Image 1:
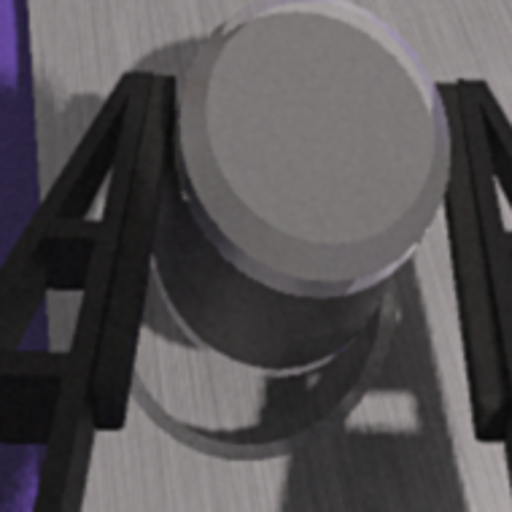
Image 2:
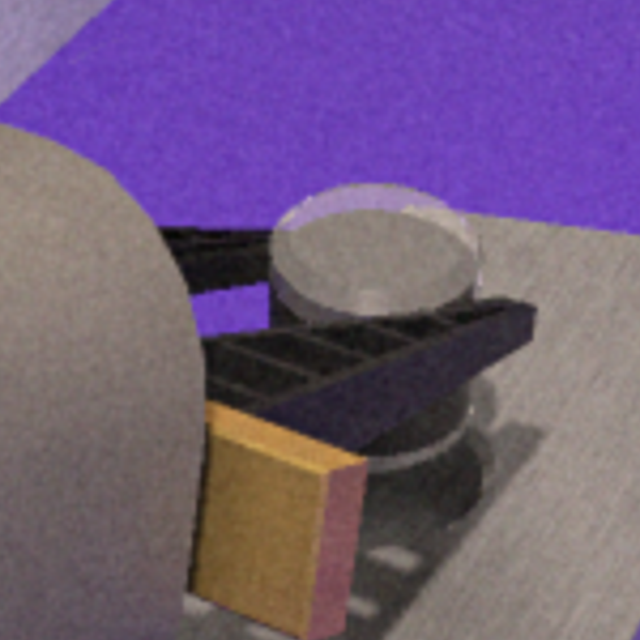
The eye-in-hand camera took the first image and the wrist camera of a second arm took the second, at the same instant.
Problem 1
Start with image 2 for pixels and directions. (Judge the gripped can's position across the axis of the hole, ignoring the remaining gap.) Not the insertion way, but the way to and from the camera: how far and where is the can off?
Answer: 1.1 mm too close to the camera
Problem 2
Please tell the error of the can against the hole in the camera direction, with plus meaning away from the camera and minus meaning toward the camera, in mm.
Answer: -1.1 mm
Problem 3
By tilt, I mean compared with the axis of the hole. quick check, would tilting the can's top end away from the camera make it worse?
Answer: no
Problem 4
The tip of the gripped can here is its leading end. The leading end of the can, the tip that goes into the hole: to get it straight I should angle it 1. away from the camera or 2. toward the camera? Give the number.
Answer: 2
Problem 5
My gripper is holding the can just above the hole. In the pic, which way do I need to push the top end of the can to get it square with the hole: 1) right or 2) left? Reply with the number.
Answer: 2
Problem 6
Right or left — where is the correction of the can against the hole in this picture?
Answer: Left
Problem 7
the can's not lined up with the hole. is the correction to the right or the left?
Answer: to the left
